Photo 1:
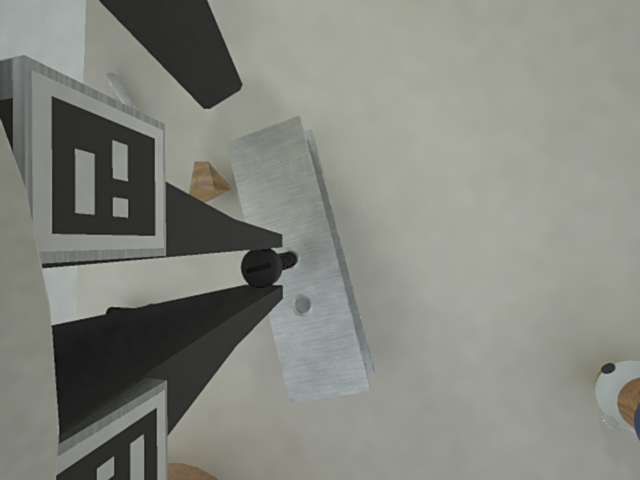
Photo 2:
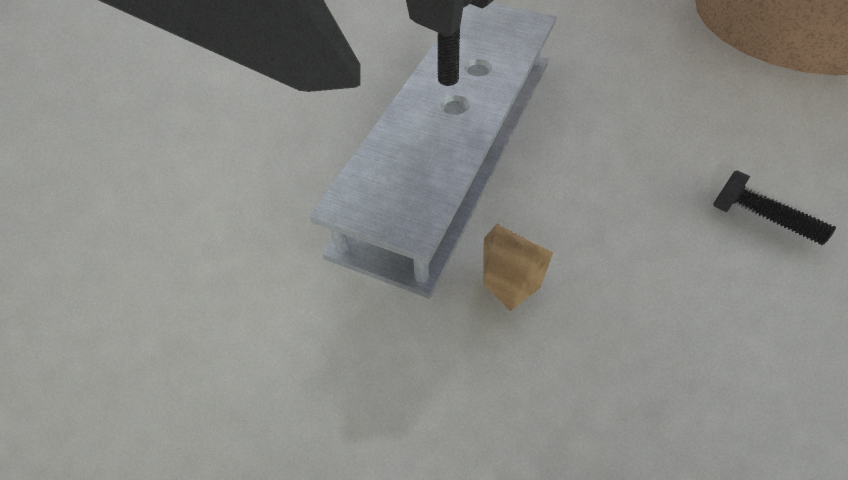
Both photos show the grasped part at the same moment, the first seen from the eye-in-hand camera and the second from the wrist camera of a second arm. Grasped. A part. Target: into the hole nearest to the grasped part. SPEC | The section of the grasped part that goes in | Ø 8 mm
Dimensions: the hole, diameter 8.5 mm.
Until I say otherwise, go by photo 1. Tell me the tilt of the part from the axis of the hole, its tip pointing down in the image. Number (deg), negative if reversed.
-1.2
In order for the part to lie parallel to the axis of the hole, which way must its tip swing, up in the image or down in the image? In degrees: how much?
1.2° down
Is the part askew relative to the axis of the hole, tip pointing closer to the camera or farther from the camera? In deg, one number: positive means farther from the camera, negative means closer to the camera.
0.5
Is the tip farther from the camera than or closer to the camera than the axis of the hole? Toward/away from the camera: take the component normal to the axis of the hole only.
Closer
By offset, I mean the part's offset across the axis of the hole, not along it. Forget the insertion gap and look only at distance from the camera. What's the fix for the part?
Move it away from the camera.
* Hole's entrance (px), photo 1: x=289, y=258
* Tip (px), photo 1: x=289, y=259
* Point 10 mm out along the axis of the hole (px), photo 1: x=283, y=259
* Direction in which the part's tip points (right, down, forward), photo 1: [0.23, -0.03, 0.97]
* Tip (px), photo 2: x=448, y=79
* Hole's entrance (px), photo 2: x=455, y=104
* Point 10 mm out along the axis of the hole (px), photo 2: x=455, y=83
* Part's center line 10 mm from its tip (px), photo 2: x=448, y=56
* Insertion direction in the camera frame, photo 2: [0.03, 0.58, 0.81]
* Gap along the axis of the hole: 10 mm
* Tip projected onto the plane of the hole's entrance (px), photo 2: x=448, y=101
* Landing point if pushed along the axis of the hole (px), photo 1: x=296, y=258
